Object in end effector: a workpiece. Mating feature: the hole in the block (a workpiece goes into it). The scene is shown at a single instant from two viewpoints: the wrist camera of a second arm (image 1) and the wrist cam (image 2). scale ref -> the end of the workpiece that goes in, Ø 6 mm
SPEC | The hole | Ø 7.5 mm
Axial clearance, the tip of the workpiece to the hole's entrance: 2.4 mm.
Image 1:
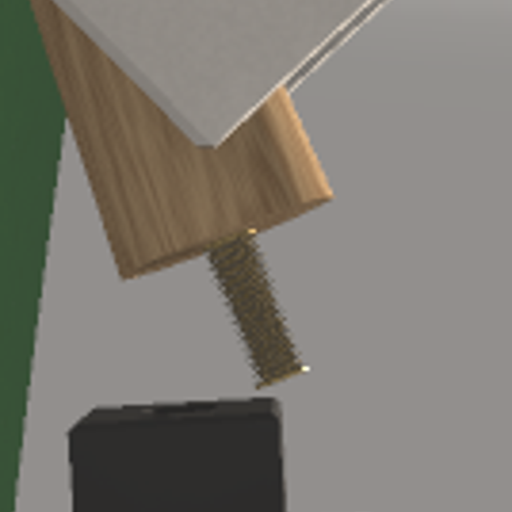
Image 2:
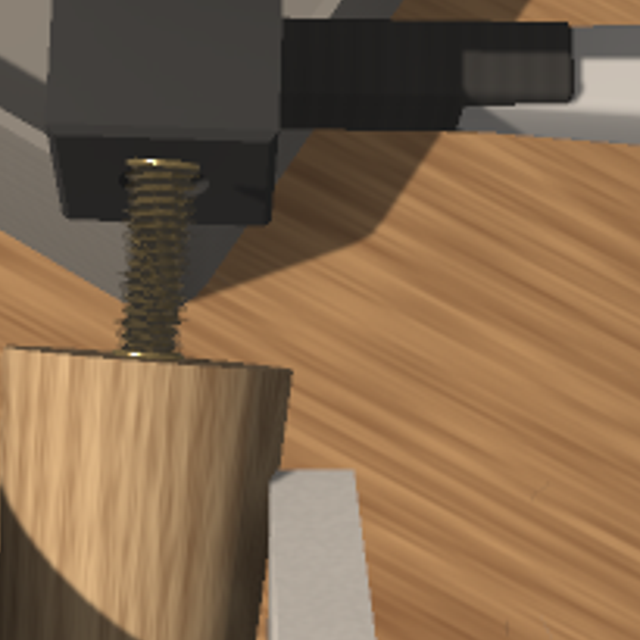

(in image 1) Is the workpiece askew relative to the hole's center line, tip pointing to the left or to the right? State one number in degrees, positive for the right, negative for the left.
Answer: 18

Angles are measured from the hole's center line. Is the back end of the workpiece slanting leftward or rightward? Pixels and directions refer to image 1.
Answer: It slants leftward.

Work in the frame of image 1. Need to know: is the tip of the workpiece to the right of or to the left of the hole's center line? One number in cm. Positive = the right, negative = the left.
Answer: 1.0

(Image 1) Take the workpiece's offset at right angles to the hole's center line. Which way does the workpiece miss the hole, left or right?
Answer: right

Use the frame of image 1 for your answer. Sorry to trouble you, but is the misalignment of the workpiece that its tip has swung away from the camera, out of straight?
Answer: No
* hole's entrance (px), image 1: [180, 409]
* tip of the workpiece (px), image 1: [282, 380]
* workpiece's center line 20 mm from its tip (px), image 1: [210, 194]
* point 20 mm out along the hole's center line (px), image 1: [168, 211]
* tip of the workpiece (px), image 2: [163, 162]
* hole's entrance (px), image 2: [163, 182]
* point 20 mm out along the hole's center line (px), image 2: [153, 414]
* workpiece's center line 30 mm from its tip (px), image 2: [133, 543]
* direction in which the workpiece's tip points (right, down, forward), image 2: [0.08, -0.99, -0.07]
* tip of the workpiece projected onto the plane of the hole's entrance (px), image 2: [165, 133]
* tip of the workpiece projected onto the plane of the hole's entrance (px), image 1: [283, 403]

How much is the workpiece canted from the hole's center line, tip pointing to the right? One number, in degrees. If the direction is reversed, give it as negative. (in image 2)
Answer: 2

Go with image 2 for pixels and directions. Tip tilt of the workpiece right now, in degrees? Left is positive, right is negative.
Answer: -2°
